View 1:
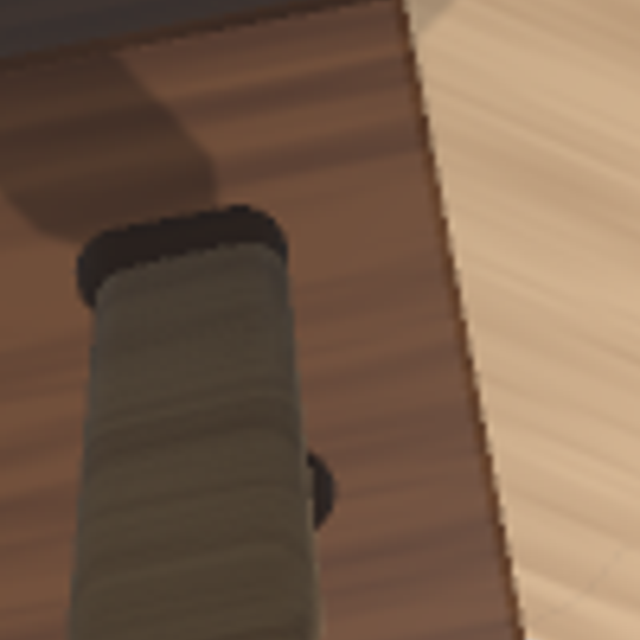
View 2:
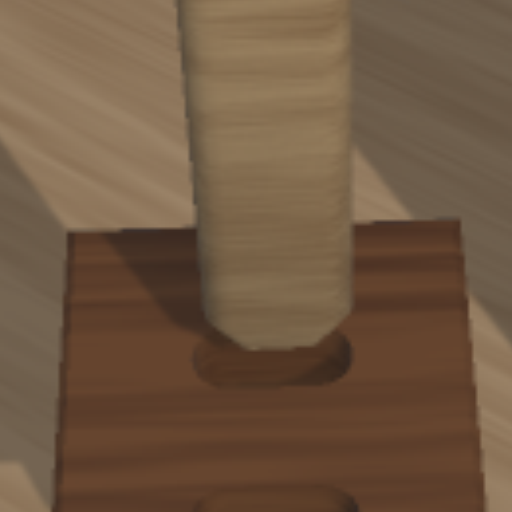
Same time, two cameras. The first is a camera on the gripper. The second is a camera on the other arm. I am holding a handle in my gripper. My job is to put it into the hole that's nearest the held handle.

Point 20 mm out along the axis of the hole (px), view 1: [181, 354]
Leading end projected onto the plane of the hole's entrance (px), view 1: [192, 263]
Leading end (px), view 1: [192, 277]
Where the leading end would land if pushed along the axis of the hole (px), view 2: [280, 357]
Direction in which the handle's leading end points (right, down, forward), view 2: [0.04, 0.64, 0.77]
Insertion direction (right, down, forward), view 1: [0.00, -0.22, 0.97]
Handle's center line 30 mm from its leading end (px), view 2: [268, 86]
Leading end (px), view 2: [279, 334]
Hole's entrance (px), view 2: [272, 356]

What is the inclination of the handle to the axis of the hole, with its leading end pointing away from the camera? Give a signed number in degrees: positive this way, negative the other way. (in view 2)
0
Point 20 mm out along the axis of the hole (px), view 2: [264, 203]
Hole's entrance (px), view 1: [181, 264]
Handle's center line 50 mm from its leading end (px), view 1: [194, 544]

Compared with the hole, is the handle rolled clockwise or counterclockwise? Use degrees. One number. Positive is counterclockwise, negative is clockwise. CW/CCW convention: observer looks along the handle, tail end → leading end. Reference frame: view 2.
2
